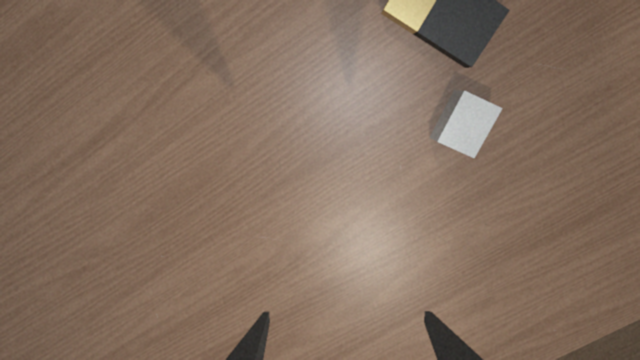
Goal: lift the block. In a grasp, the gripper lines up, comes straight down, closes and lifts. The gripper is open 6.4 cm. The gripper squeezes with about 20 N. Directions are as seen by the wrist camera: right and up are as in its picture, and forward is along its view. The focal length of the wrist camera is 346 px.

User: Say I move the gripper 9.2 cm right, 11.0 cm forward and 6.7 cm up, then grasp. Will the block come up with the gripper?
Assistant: No.

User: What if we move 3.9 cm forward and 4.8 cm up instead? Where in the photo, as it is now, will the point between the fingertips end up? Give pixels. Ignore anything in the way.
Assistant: [341, 195]

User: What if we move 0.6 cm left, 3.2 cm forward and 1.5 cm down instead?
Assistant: [330, 320]
